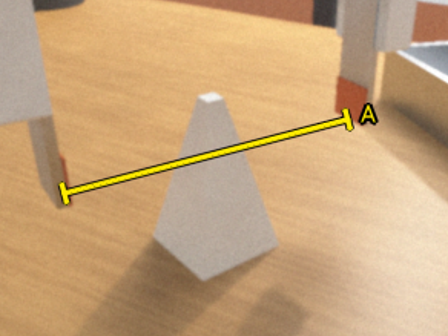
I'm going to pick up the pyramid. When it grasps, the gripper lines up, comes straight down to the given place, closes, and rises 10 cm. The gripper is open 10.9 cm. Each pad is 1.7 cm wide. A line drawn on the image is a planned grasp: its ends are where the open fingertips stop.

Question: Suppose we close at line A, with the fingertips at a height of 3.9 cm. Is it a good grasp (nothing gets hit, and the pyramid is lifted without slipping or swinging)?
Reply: Yes.
